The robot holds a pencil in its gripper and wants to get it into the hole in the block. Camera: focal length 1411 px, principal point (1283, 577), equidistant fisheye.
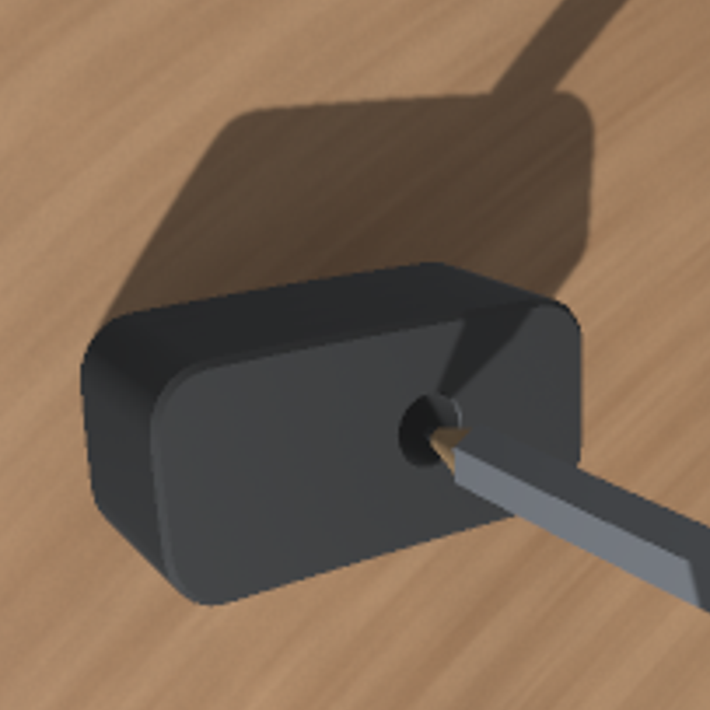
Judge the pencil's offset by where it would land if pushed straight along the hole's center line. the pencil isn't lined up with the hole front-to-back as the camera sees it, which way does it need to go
back, away from the camera
